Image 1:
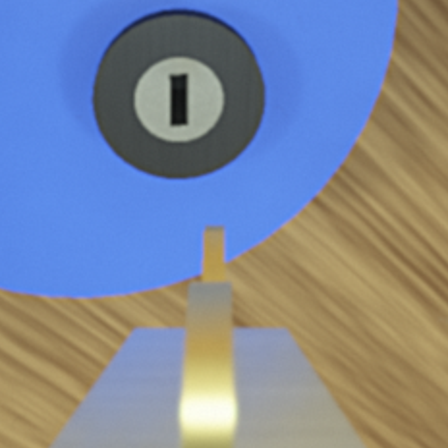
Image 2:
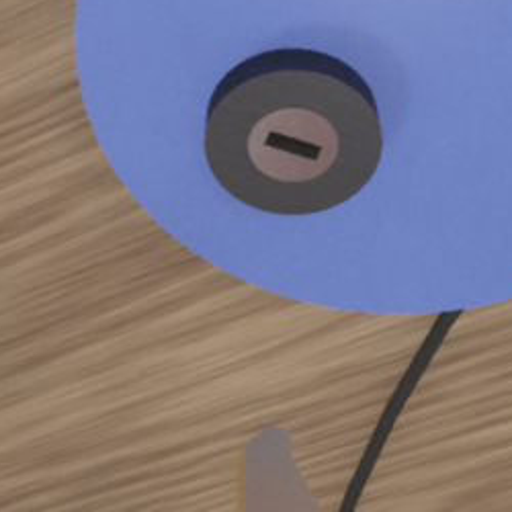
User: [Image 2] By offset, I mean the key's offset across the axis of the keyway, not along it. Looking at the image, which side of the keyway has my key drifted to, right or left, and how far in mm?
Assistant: Left, 3.3 mm

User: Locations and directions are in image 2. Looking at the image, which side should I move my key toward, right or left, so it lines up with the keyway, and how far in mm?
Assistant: Right, 3.3 mm

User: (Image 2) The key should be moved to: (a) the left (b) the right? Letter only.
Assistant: b

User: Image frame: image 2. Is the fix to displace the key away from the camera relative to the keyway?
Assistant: No

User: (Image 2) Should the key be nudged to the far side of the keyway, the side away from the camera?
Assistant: No
